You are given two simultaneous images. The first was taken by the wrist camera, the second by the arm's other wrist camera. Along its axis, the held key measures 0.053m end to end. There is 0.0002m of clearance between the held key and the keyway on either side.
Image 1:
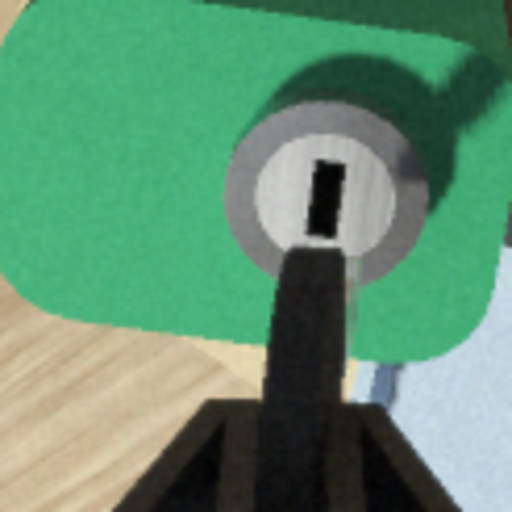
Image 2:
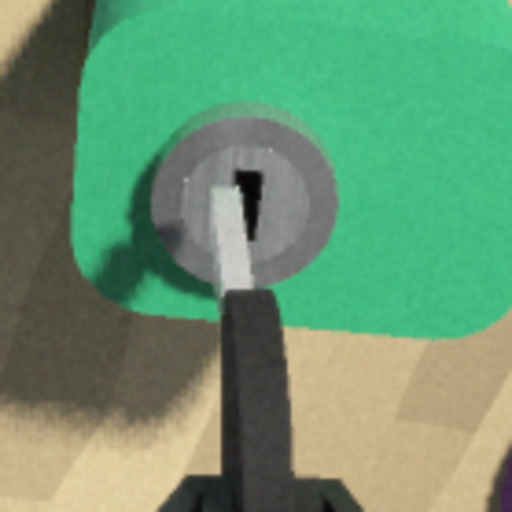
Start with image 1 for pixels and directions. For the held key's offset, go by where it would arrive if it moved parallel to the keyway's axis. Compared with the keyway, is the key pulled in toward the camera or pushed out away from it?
Pushed out
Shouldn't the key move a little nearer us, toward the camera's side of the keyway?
Yes
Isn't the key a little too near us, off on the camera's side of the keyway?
No
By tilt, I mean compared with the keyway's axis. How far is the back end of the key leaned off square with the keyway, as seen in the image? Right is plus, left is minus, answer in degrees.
-3°
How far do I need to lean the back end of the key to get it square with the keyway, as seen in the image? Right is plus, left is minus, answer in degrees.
3°
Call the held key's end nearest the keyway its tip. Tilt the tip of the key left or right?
Left
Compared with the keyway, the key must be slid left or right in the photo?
Left
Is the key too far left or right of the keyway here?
right
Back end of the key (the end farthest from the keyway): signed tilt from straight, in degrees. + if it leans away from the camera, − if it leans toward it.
-7°
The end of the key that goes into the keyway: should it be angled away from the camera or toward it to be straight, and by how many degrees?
Toward the camera, 7°
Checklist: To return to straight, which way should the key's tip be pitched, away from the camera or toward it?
The tip should be pitched 7° toward the camera.
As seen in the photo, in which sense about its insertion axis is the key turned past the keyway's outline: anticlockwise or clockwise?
anticlockwise
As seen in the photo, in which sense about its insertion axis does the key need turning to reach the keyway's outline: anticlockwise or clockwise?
clockwise
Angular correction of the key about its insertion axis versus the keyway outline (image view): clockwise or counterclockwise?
clockwise
